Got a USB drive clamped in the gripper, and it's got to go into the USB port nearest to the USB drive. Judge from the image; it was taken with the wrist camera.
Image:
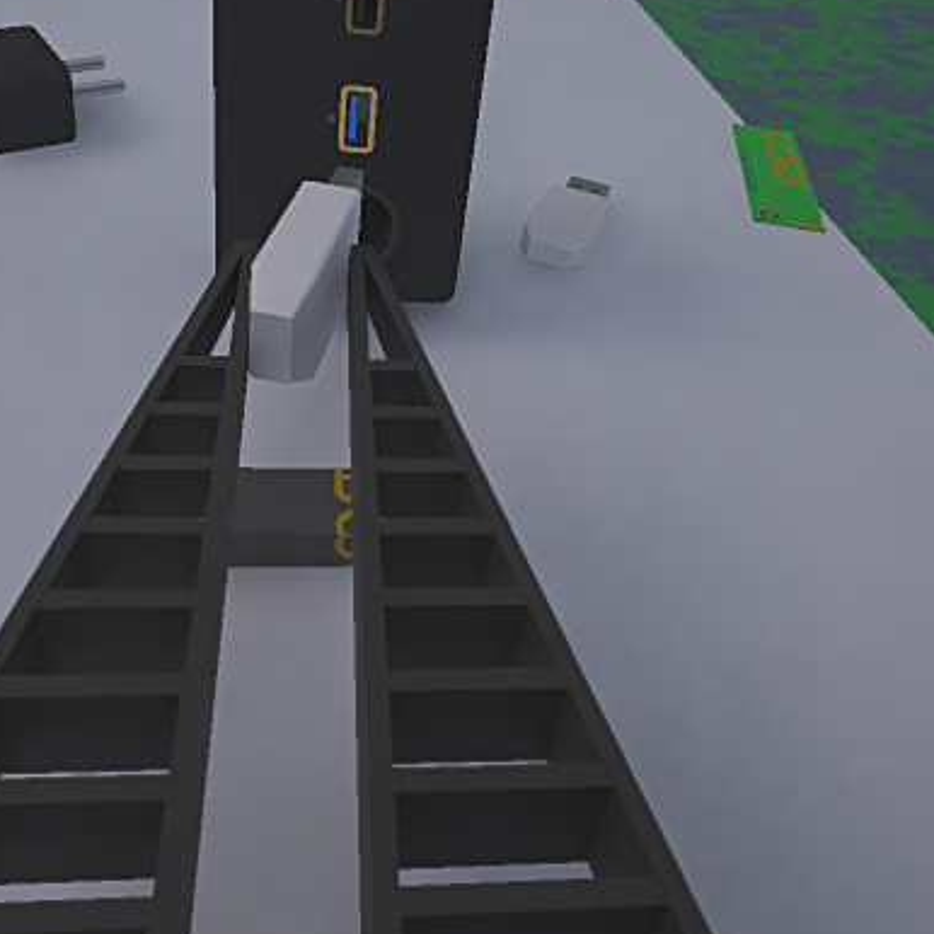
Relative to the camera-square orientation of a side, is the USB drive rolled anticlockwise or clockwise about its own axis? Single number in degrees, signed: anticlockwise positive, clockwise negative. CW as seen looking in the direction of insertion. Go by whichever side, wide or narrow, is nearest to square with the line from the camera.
21
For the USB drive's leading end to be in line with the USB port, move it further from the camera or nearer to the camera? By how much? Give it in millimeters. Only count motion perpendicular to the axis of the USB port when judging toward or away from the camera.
2.8 mm further
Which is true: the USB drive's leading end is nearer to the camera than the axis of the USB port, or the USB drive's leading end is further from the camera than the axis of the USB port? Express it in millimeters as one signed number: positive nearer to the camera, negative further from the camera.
2.8
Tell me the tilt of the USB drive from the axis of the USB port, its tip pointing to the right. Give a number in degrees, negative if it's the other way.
11
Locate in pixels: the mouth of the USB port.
[357, 119]
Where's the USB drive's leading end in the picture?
[348, 199]
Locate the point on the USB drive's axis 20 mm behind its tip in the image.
[316, 260]
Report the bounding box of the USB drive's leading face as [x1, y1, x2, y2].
[333, 165, 364, 231]
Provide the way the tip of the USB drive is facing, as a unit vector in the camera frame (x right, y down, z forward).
[0.18, -0.48, 0.86]
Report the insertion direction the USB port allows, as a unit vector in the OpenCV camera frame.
[-0.02, -0.51, 0.86]
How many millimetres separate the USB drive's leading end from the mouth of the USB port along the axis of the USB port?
37.1 mm
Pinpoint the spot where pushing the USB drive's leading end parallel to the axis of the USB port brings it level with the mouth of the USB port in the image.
[358, 107]
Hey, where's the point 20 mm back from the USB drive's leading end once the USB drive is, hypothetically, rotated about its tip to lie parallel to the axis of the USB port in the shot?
[341, 264]
